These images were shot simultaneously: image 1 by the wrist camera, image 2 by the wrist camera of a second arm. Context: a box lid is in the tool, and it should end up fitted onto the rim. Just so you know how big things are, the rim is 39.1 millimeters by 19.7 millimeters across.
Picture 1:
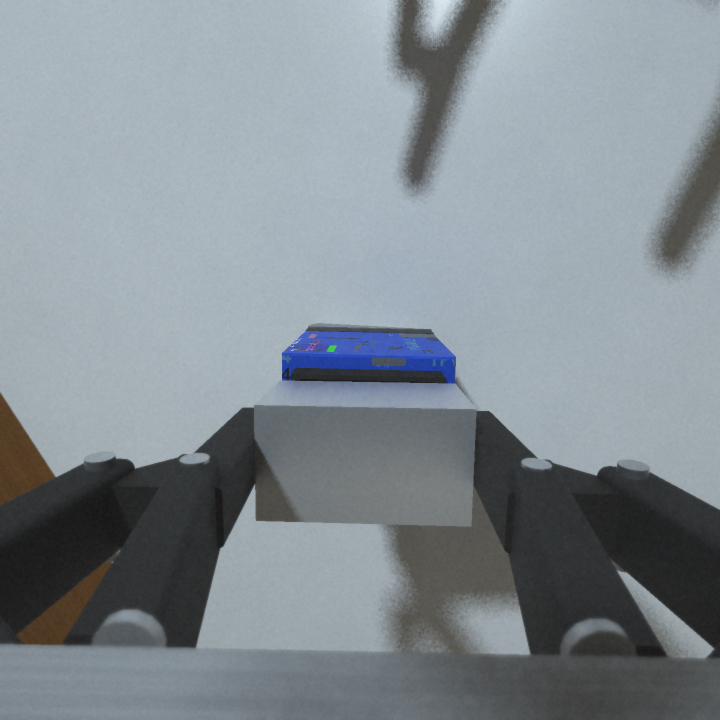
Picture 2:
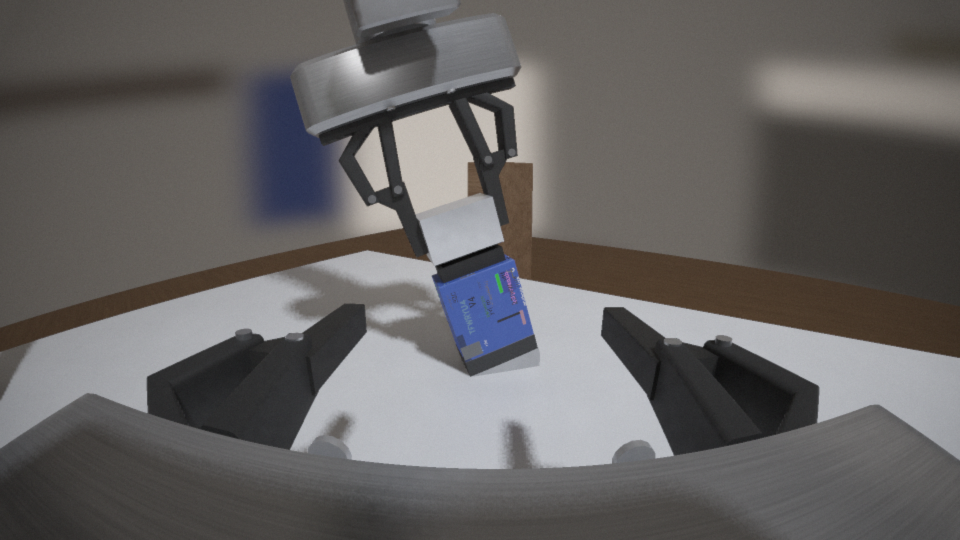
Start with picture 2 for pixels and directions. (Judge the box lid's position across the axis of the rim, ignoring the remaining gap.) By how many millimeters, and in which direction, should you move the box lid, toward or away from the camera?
3.0 mm toward the camera
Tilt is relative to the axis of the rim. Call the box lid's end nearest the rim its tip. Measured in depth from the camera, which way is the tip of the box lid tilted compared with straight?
Away from the camera
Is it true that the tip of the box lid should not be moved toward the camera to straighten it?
No
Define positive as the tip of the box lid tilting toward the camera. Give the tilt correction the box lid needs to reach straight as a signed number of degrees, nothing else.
2
